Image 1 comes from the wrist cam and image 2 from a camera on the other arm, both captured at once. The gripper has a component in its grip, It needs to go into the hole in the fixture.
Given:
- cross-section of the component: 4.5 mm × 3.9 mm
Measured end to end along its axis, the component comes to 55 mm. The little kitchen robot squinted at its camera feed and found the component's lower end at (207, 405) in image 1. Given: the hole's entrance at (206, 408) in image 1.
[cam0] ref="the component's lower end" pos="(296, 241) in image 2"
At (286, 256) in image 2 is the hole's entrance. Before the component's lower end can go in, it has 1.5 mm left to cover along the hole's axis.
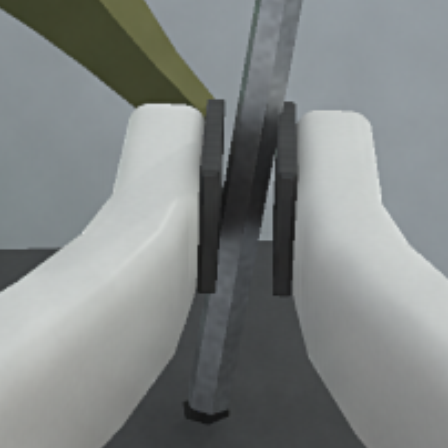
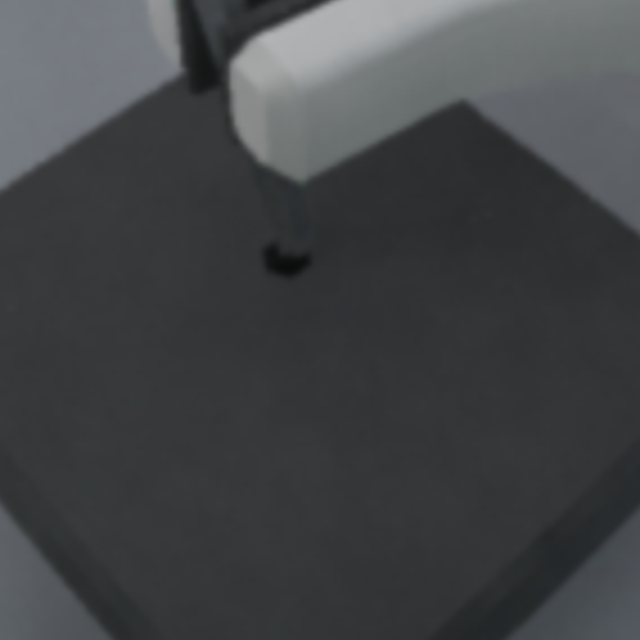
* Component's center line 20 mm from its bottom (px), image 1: (238, 231)
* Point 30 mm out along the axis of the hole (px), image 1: (212, 157)
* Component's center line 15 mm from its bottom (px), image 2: (264, 140)
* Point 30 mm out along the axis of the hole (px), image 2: (277, 42)
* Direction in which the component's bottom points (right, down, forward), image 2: [0.20, 0.59, 0.78]
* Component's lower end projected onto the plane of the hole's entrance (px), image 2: (296, 250)
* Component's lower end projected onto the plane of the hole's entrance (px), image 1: (206, 416)
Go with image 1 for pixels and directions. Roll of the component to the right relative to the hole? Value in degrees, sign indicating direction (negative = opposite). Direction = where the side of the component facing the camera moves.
+3
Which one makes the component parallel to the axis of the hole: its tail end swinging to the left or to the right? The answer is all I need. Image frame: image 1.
Left
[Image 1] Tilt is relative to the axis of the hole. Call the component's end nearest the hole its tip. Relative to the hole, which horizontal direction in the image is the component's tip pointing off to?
Left
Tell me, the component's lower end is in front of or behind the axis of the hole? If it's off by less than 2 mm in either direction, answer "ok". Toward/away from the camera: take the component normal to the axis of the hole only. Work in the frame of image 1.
ok
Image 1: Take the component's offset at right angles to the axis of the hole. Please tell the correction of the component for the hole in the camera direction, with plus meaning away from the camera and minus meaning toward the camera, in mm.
+1.3 mm
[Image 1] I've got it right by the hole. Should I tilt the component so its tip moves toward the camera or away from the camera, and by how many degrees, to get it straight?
Tip away from the camera, 7°
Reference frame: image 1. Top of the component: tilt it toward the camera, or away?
Toward
